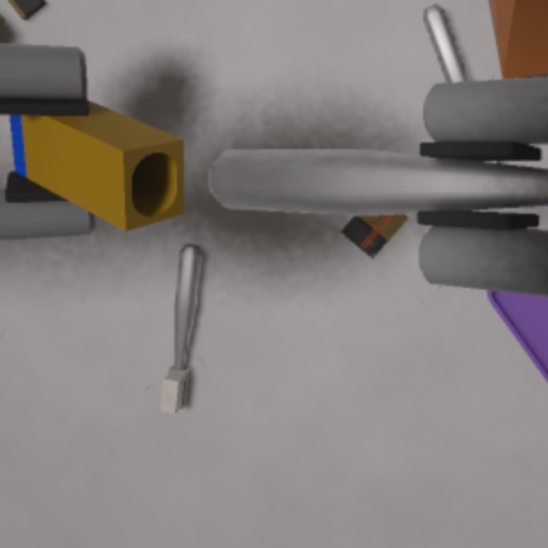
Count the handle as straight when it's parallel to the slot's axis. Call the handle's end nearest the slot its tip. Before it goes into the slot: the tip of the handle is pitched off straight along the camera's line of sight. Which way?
Away from the lens
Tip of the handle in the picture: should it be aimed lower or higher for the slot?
higher
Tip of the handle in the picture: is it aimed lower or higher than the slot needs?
lower
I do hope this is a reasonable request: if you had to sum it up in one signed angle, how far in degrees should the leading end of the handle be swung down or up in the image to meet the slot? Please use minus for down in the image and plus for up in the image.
+15.5°
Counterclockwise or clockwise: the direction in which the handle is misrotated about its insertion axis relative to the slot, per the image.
clockwise
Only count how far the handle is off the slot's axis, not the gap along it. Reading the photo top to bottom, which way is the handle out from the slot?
Toward the top
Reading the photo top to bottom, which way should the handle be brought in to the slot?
Toward the bottom
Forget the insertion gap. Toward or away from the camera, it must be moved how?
Toward the camera
